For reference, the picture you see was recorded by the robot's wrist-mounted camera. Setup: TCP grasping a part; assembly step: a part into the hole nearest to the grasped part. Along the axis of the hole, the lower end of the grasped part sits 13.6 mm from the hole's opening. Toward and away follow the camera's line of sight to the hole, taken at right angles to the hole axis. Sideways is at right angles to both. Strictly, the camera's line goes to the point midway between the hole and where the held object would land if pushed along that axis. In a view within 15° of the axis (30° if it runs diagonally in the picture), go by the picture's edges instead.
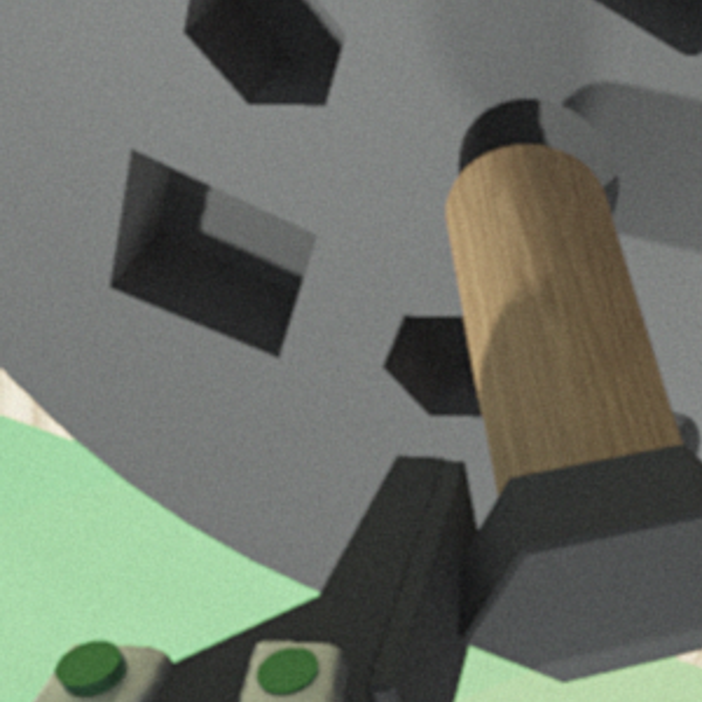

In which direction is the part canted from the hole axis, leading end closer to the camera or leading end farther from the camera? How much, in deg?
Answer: 5° closer
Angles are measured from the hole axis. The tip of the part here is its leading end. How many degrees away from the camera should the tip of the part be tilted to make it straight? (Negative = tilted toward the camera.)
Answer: 5°
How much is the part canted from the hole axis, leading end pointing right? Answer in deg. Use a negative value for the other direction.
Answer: -20
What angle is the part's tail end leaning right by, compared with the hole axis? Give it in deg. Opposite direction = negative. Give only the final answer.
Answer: +20
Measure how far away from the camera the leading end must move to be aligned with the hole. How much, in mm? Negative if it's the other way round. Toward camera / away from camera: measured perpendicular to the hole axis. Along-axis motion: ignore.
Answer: +2.8
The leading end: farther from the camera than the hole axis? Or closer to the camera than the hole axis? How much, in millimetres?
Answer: 2.8 mm closer
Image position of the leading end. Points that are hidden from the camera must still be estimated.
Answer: (525, 204)
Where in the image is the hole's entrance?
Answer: (539, 179)
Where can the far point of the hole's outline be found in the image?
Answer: (516, 245)
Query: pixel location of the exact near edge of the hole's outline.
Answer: (564, 107)
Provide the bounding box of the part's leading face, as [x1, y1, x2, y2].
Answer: [459, 148, 589, 255]
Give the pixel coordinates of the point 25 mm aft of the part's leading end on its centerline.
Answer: (559, 338)
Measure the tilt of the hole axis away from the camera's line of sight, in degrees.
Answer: 27
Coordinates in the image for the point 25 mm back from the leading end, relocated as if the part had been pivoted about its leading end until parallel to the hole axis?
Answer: (491, 304)
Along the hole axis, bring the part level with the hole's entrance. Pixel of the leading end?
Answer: (541, 161)
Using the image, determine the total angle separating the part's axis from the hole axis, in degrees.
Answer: 21
